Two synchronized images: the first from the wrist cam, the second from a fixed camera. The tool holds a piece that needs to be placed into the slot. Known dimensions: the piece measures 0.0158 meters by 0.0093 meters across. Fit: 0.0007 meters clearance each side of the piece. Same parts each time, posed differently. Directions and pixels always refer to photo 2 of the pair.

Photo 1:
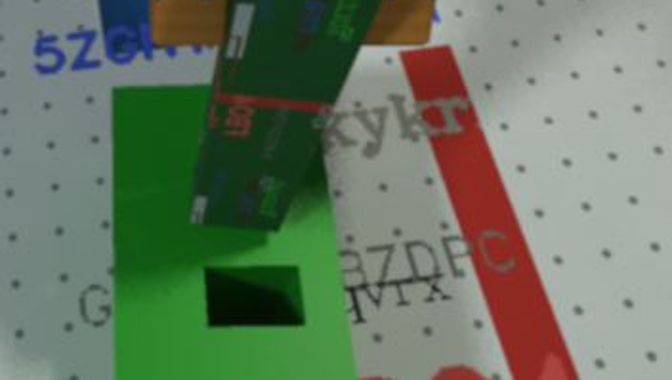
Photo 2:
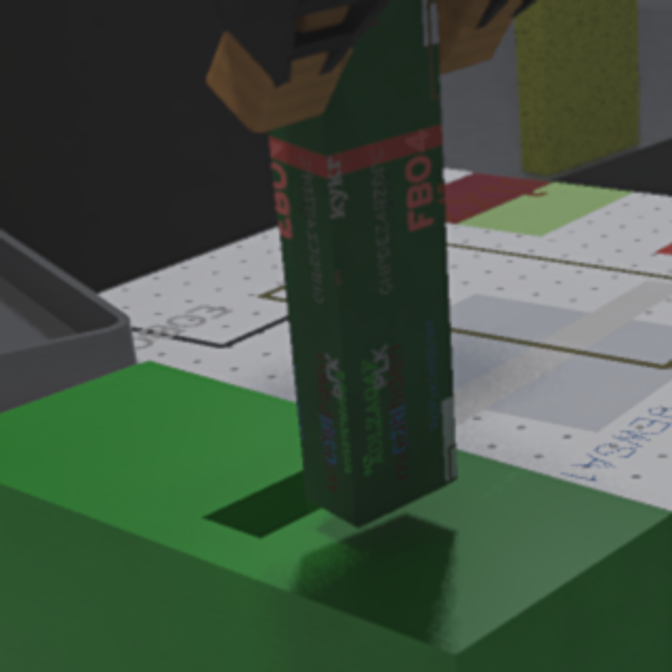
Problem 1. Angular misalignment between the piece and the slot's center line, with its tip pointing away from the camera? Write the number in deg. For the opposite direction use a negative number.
6
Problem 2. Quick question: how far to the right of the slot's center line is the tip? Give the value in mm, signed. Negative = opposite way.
12.2
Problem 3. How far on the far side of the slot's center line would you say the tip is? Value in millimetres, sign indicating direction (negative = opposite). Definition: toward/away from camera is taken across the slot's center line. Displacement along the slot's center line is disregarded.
-9.5
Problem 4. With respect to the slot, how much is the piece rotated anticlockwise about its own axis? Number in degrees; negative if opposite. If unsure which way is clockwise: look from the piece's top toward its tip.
-7
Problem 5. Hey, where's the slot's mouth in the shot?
(282, 502)
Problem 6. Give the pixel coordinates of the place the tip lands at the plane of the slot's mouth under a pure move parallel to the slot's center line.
(386, 524)

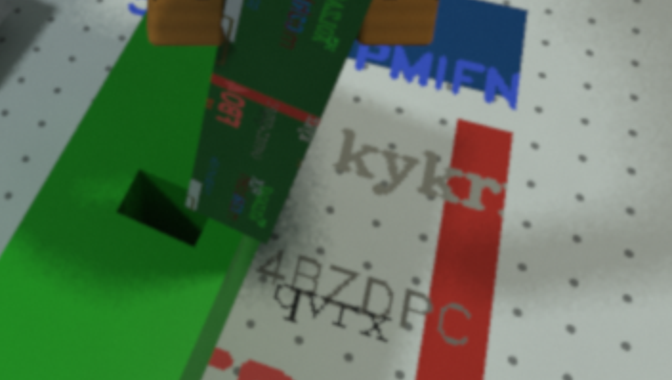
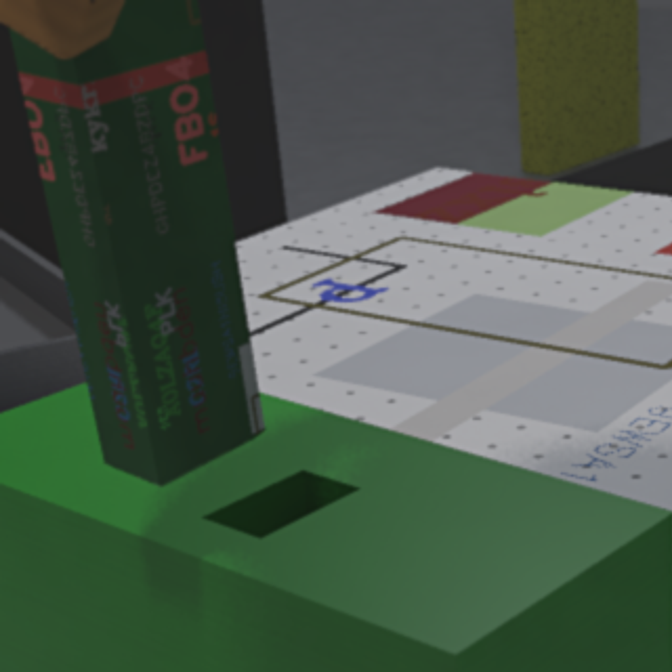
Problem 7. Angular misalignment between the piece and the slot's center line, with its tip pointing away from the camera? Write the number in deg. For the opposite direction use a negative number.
4
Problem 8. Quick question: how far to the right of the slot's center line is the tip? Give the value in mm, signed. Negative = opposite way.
-10.2
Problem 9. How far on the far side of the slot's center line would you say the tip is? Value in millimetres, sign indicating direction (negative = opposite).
-9.2
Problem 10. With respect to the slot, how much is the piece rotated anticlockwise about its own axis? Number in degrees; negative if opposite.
0
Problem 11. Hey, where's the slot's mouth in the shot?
(282, 502)
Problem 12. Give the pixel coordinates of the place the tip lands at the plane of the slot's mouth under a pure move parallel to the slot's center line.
(201, 545)
